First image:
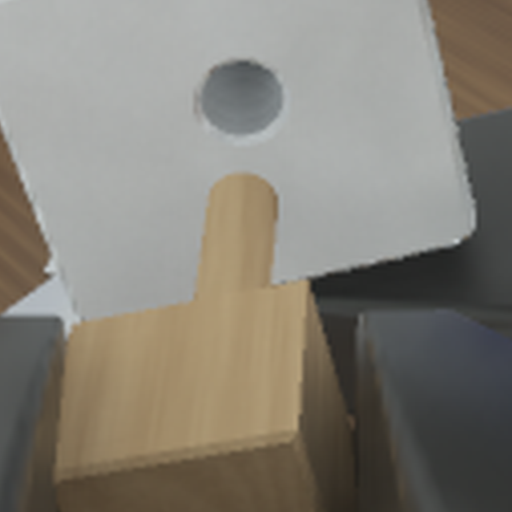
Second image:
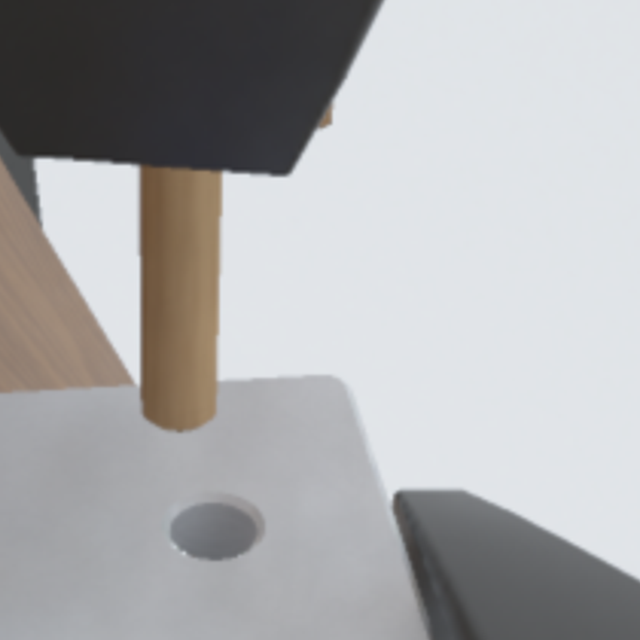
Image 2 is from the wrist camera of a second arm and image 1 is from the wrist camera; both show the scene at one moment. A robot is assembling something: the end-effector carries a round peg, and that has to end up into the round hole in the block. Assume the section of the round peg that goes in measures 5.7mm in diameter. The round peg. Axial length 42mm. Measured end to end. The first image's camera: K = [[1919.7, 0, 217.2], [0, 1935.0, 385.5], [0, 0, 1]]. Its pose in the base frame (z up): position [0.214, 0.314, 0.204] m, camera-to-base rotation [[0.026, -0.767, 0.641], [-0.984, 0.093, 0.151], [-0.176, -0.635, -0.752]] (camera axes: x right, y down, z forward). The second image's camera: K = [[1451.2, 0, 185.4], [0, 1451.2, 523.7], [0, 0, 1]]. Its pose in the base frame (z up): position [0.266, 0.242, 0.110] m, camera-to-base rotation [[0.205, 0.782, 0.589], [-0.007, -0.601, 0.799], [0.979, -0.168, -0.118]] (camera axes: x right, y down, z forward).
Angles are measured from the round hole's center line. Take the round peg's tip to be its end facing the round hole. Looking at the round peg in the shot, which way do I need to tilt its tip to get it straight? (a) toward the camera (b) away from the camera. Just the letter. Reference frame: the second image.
b

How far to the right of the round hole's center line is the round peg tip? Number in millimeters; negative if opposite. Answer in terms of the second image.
-2.8

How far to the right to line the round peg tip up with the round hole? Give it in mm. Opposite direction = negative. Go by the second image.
2.8

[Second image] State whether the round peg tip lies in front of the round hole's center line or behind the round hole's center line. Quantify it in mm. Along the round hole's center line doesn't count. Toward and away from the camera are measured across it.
Behind, 0.5 mm

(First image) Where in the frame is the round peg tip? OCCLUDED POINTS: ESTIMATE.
[243, 198]

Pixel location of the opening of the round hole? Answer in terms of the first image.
[242, 102]

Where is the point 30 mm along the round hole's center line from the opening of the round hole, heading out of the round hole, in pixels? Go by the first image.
[250, 311]

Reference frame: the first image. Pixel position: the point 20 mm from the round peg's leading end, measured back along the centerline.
[226, 349]

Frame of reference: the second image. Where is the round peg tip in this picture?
[178, 416]

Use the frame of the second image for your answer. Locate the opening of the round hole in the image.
[213, 525]

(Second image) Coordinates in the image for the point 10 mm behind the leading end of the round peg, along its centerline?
[179, 296]

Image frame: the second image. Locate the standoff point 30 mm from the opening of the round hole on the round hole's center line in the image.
[223, 182]

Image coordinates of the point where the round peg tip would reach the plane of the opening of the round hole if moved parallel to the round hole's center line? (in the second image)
[178, 520]

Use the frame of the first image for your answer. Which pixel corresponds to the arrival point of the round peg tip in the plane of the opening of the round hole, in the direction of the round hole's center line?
[241, 133]

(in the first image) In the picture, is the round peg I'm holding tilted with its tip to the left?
No

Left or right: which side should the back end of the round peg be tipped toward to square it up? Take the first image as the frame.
Right
